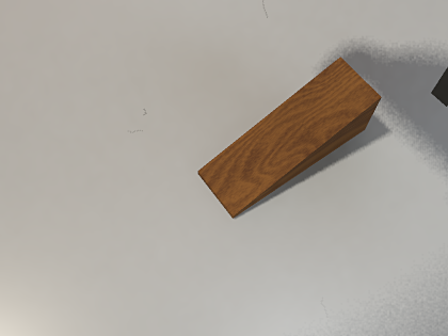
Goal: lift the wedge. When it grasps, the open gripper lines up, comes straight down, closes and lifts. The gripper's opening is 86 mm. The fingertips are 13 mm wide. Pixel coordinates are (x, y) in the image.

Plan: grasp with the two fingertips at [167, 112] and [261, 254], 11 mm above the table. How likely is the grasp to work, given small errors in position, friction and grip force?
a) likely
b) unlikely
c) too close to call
b
